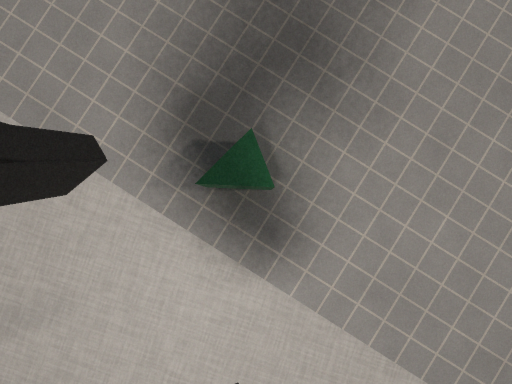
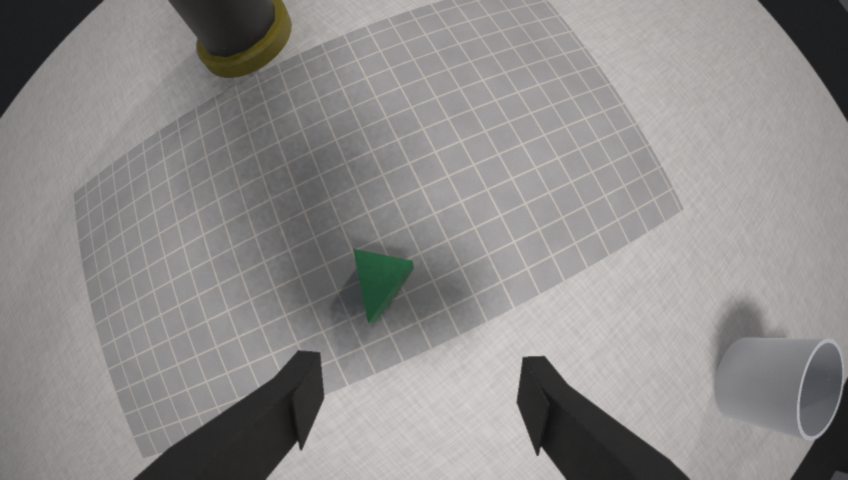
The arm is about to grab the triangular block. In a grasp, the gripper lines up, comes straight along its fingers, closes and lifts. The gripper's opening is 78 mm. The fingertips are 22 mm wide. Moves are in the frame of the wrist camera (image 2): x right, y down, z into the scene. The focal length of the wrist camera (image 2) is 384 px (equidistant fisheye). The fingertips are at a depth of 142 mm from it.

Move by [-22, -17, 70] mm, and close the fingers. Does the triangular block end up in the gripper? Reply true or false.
false

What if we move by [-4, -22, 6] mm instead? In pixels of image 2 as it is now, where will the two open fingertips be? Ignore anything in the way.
[313, 318] and [507, 324]

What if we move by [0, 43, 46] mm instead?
[349, 420] and [494, 423]
